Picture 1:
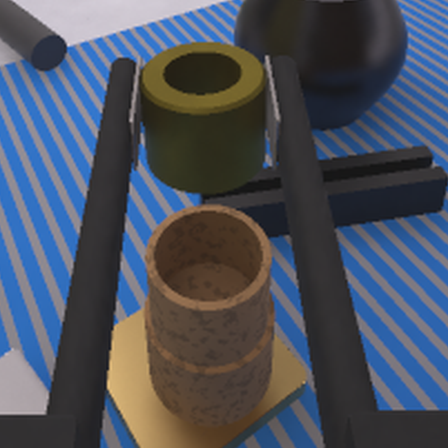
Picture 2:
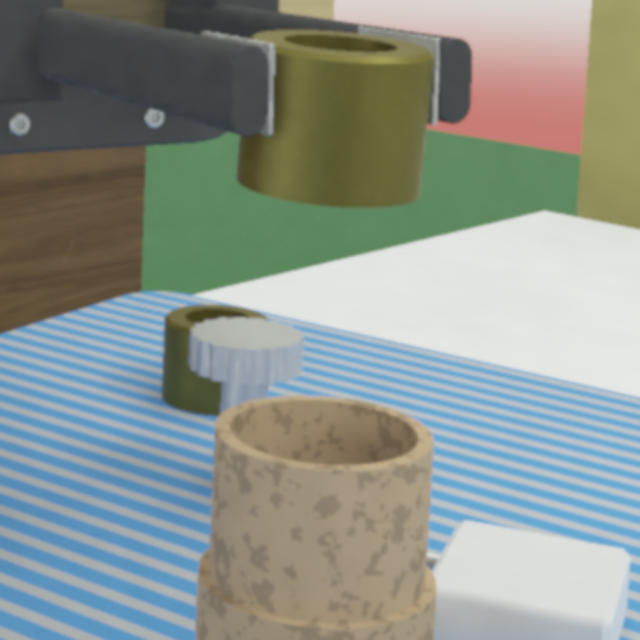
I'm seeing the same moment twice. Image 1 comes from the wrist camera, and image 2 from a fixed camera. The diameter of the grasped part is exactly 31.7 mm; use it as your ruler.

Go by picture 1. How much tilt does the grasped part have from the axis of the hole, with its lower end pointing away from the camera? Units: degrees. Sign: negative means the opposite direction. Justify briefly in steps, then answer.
If it were straight, the grasped part would be seen about 47° from end-on
It's seen about 50° from end-on
Its tail end leans 50 - 47 = 3° further from the camera, so its lower end points nearer to the camera
Answer: -3
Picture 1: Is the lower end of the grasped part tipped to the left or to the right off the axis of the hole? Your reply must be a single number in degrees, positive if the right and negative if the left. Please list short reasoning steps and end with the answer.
Lower end at [205, 151]
20 mm back along its center line: [203, 88]
If it were straight, that would be at [204, 90]
The difference has a component of 1.5 px to the left
At about 3.99 px/mm, that's 1.5 / 3.99 = 0.4 mm
Its tail end leans asin(0.4 / 20) = 1° that way, so its lower end points to the right
Answer: 1
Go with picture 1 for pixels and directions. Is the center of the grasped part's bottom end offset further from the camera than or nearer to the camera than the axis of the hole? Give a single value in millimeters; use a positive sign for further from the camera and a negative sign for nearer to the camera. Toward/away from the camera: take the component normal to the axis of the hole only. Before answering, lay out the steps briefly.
Picture 1: lower end at [205, 151], hole at [208, 252]
Picture 2: lower end at [327, 185], hole at [323, 430]
Let g be the gap along the axis, d the offset away from picture 1's camera, and s the offset to the right in picture 1
s ≈ -0.1 mm
In picture 1 it looks 25.0 mm out along the axis: 0.63 g + 0.78 d = 25.0
In picture 2 it looks 41.7 mm out along the axis: 0.94 g - 0.28 d - 0.18 s = 41.7
Solving: g = 43.4 mm, d = -3.0 mm
Answer: -3.0
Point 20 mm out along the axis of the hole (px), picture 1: [207, 205]
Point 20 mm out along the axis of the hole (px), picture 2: [329, 320]
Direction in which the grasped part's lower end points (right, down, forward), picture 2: [-0.07, 0.98, 0.17]
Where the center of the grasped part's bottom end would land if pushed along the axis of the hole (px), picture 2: [315, 425]
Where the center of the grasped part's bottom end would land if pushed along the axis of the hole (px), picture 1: [208, 261]
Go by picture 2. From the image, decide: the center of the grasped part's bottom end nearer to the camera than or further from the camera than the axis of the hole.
Further
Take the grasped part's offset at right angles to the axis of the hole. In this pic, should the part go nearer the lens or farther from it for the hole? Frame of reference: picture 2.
Nearer
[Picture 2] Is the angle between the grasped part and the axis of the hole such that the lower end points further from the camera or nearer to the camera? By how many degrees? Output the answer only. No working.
Further, 1 degree
